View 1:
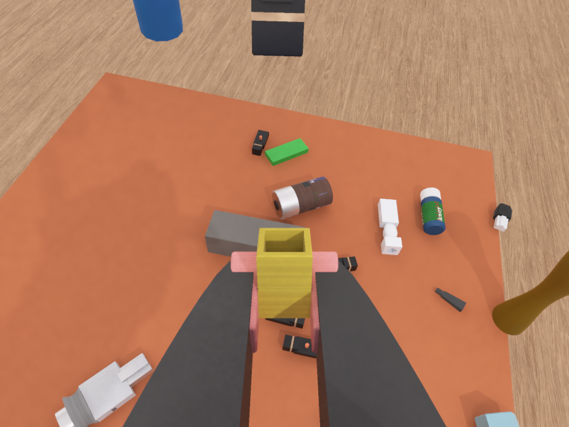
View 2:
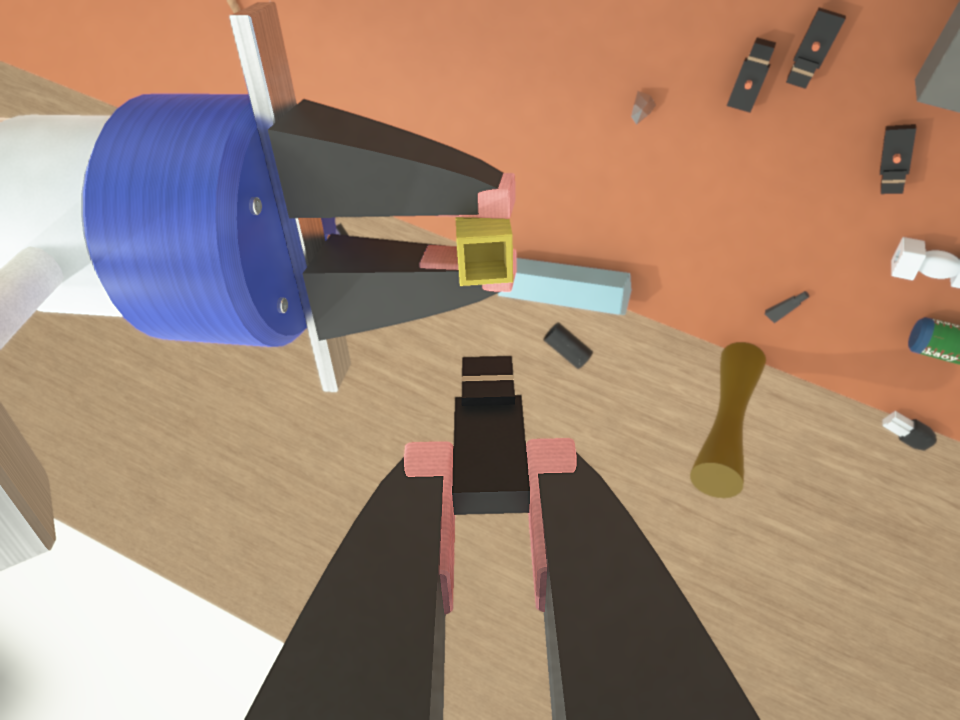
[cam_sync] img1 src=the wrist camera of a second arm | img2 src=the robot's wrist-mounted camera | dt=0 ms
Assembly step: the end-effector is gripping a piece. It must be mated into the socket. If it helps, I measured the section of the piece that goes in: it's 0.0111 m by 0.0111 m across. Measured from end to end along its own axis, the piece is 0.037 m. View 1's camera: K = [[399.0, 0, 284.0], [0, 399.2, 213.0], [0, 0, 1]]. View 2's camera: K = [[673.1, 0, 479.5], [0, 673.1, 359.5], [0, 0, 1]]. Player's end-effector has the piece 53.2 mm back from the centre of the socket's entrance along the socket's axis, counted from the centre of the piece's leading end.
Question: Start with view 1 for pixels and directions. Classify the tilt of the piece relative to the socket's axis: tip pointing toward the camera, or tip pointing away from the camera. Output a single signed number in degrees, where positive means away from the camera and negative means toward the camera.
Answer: 2
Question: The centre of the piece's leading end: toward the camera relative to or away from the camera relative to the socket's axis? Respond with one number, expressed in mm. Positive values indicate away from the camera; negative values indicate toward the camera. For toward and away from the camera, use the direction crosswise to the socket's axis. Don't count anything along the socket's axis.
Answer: -3
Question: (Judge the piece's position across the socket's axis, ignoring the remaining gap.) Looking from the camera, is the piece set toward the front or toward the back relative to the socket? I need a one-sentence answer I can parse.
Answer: It is set toward the front.
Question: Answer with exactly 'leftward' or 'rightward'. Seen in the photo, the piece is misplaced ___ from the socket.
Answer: leftward
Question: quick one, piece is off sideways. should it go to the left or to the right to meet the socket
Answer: to the right
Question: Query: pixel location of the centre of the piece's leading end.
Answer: (278, 52)
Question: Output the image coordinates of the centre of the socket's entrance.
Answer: (284, 240)
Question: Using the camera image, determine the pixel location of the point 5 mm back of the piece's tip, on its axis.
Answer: (278, 28)
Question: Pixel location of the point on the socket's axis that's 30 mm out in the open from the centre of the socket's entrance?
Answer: (284, 144)
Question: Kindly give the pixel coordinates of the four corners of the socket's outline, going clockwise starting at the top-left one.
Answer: (265, 230), (303, 230), (305, 252), (263, 252)
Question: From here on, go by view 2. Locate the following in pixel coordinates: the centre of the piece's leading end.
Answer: (487, 374)
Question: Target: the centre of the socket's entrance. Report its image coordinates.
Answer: (485, 261)
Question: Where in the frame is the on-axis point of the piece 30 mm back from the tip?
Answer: (490, 475)
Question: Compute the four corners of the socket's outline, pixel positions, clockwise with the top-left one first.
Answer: (463, 244), (506, 241), (507, 278), (465, 280)
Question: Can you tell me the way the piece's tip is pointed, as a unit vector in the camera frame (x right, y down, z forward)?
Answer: [-0.01, -0.64, 0.77]
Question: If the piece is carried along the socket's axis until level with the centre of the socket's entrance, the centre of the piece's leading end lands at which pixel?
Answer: (476, 257)
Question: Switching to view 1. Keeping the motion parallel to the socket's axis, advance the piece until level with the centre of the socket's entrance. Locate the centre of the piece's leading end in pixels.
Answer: (279, 245)
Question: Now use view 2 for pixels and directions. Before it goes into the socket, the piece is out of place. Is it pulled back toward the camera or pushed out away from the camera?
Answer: Pulled back
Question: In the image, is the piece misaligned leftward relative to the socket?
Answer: Yes
